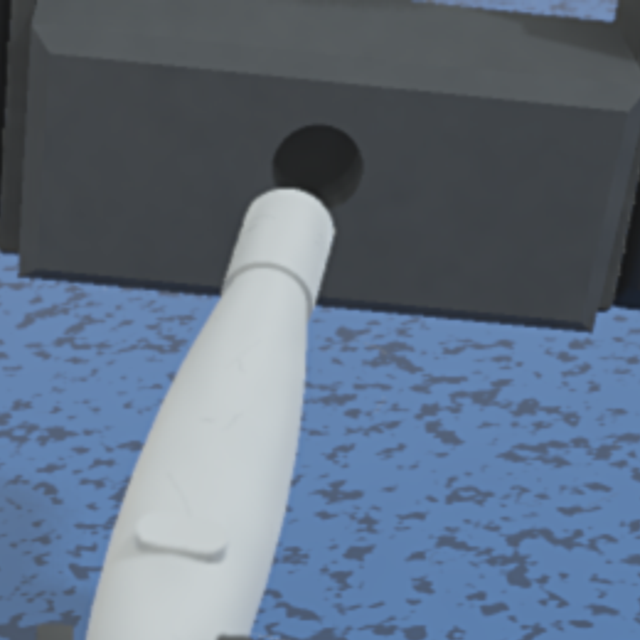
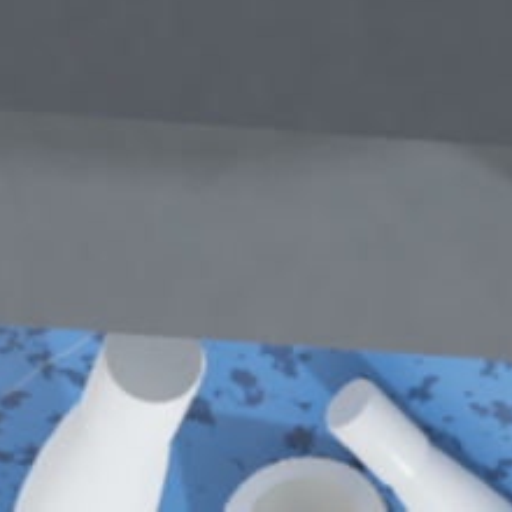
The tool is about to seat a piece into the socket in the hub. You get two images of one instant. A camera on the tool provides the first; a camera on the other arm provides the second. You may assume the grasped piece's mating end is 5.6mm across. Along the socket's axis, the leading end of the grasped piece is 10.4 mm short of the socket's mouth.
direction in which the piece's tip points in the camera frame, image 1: [0.21, -0.71, 0.68]
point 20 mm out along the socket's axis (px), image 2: x=187, y=461
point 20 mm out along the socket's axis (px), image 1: x=330, y=289
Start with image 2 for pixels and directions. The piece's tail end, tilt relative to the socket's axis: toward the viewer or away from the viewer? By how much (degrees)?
13.3° away
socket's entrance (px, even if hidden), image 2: x=202, y=234
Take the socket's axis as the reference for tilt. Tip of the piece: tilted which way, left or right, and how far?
9.2° to the right
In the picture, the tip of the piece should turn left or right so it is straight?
left
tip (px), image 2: x=154, y=355
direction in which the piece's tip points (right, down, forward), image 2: [0.22, -0.58, -0.78]
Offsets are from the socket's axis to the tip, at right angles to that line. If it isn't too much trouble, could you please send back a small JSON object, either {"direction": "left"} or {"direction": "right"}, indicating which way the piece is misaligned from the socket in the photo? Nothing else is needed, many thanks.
{"direction": "left"}
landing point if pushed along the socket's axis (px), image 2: x=159, y=230
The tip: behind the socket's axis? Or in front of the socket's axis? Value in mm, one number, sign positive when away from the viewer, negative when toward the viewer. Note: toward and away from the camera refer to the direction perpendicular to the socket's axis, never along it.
0.1
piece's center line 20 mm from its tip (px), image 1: x=230, y=424
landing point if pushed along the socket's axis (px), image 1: x=285, y=167
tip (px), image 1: x=289, y=225
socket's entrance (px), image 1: x=317, y=169
